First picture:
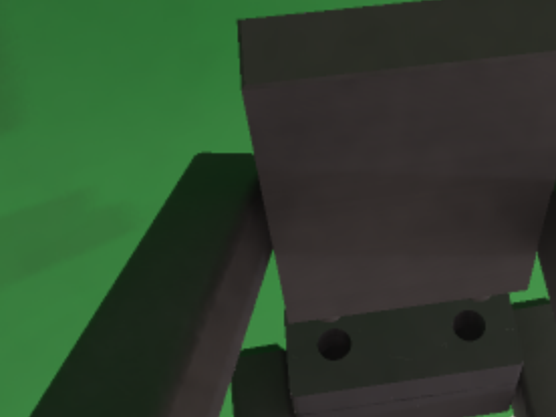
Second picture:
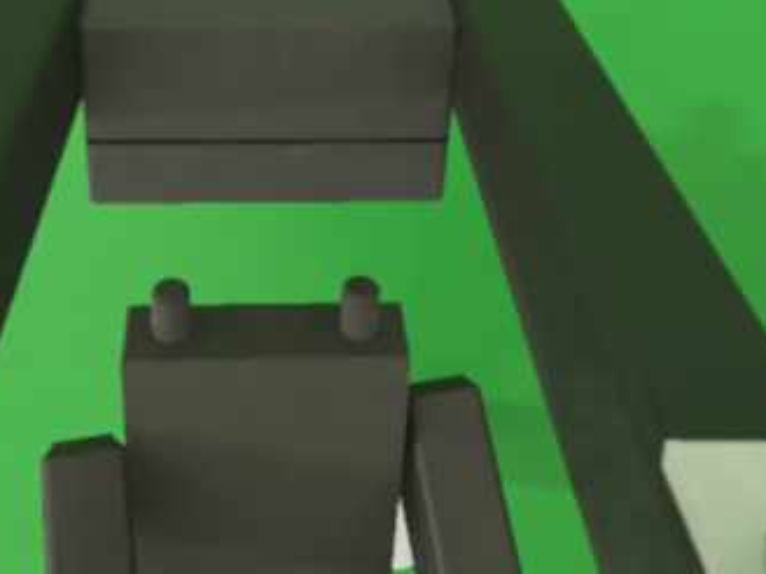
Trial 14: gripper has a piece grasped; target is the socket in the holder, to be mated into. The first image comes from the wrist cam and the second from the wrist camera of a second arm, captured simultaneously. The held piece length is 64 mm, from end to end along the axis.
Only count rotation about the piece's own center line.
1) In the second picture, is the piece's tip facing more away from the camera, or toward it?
toward
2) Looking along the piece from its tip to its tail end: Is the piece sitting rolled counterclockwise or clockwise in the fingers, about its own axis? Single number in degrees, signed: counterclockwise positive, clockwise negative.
-10
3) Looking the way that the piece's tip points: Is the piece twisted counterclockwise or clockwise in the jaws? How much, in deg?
counterclockwise, 10°
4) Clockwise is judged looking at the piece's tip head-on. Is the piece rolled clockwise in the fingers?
yes
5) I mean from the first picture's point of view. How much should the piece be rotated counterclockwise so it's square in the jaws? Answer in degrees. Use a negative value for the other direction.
-10
